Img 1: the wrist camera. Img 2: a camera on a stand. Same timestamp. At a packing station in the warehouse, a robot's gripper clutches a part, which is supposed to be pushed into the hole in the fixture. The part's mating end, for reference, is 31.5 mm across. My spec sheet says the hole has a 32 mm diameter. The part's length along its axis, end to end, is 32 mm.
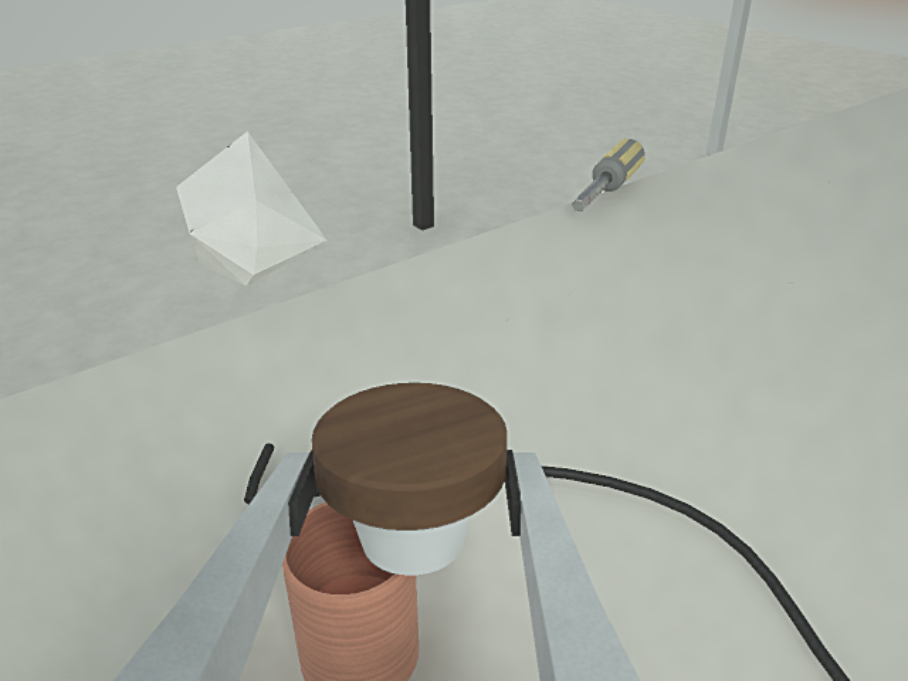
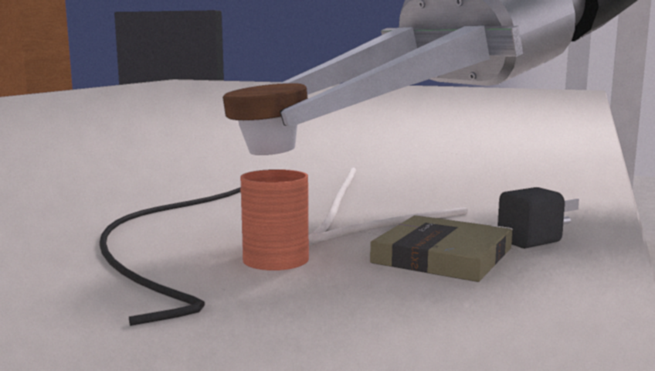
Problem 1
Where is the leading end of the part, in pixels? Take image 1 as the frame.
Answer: (413, 539)

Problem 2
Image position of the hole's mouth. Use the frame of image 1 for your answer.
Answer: (348, 544)

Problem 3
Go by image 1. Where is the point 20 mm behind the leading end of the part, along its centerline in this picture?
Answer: (411, 472)

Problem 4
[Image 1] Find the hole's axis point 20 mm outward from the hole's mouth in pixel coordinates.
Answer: (341, 487)

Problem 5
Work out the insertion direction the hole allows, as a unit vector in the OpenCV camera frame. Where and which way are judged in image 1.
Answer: [0.00, 0.84, 0.54]

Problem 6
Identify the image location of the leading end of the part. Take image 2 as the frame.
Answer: (272, 149)

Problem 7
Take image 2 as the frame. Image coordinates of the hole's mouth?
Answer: (274, 175)

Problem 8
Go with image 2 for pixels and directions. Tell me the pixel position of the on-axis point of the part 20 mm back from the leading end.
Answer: (267, 112)

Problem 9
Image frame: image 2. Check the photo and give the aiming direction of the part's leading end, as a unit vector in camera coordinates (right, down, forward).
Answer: [0.11, 0.96, 0.27]

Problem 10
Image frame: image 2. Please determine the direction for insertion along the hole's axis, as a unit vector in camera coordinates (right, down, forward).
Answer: [0.00, 0.98, 0.22]

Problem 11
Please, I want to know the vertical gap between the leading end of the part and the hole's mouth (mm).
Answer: 10.3

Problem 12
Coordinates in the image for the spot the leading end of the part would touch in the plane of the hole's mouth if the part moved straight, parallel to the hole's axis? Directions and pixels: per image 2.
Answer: (272, 168)

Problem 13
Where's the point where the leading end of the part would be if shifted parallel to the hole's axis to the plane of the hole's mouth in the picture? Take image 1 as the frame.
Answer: (414, 568)

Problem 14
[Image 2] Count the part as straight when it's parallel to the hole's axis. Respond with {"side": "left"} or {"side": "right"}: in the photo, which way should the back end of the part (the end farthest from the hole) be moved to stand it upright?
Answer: {"side": "right"}

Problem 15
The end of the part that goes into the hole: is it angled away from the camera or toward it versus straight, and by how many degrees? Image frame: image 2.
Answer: Away from the camera, 3°

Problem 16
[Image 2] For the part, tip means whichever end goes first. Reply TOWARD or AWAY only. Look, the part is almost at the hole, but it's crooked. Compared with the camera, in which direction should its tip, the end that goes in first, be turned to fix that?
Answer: TOWARD

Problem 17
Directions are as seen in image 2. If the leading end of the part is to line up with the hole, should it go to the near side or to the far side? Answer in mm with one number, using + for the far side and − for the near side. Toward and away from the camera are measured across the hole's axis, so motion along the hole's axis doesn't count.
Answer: -19.3

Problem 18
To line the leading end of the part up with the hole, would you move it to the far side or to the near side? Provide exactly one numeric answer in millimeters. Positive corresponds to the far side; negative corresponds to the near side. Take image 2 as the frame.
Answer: -19.3

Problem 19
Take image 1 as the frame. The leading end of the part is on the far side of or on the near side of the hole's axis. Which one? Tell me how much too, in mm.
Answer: 10.3 mm to the near side

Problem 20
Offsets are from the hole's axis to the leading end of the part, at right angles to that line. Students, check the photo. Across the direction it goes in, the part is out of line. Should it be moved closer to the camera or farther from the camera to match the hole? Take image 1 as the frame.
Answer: Farther

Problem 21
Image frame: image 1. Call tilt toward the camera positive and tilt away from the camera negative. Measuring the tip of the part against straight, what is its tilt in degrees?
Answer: +7°

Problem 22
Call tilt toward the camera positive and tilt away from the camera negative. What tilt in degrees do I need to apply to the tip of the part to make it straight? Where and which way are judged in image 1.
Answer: -7°
